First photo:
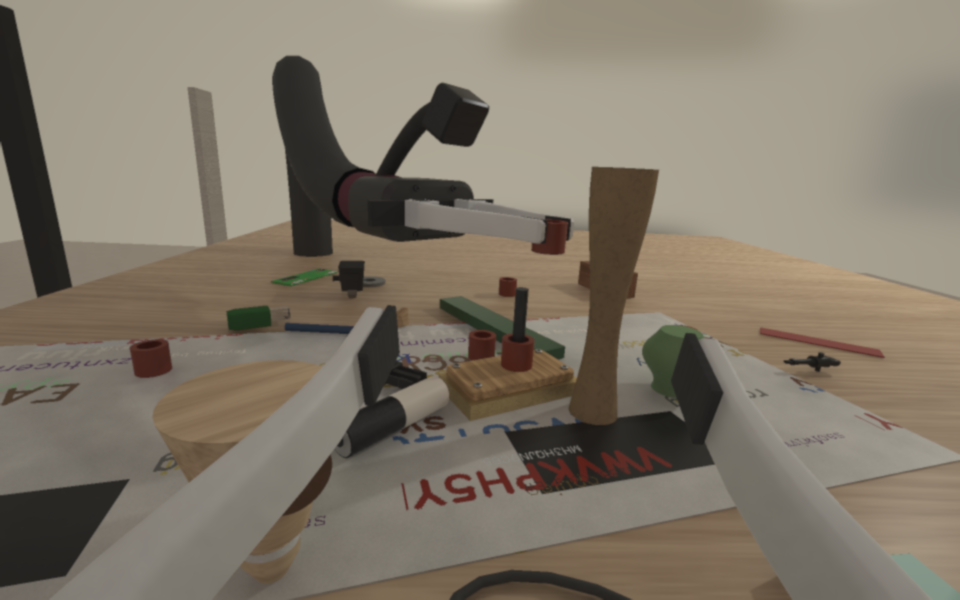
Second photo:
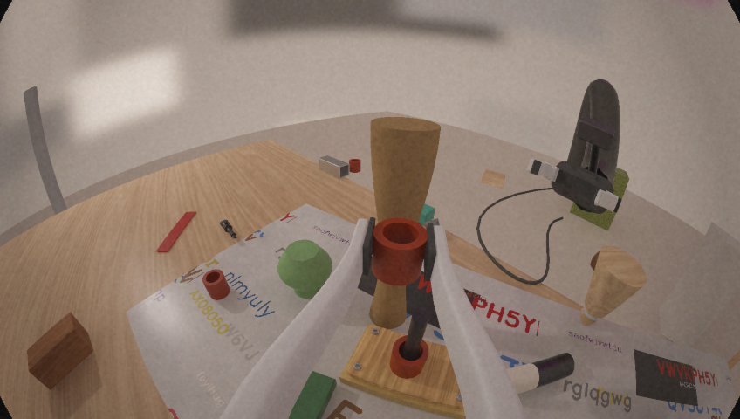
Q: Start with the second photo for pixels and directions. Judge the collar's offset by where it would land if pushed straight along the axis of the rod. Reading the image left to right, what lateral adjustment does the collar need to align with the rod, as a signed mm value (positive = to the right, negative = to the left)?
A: +14 mm
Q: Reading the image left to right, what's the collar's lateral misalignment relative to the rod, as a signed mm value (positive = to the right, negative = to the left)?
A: -14 mm
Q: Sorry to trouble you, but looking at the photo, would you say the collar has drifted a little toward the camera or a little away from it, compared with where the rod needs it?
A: away
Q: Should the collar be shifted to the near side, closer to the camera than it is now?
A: Yes
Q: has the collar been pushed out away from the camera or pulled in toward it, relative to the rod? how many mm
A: pushed out away from the camera, 5 mm
